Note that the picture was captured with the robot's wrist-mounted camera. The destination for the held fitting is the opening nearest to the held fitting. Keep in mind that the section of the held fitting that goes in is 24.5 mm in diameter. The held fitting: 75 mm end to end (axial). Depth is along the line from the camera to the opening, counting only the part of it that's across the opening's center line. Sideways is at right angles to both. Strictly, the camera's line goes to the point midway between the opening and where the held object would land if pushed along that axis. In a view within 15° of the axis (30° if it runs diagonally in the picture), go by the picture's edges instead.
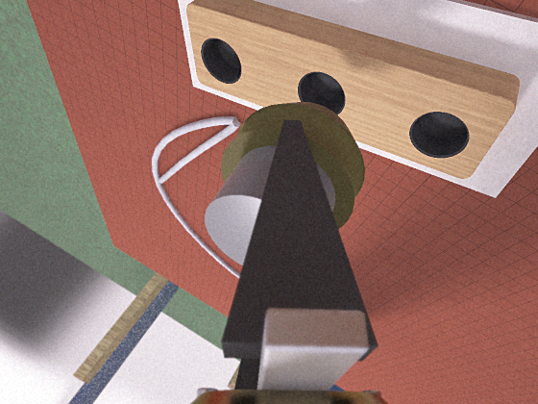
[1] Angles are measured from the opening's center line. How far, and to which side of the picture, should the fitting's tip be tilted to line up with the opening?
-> 4° to the right
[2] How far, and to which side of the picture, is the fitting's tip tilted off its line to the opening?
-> 4° to the left
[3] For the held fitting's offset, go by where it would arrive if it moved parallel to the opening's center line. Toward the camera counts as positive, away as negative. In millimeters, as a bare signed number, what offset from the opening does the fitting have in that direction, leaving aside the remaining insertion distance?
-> 13.0
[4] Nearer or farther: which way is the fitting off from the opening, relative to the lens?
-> Nearer
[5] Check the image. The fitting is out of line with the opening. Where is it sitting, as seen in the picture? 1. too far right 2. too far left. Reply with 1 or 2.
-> 1
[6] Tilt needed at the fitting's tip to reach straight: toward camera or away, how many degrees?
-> Toward, 8°
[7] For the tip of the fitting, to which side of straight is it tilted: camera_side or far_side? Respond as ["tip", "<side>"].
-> ["tip", "far_side"]
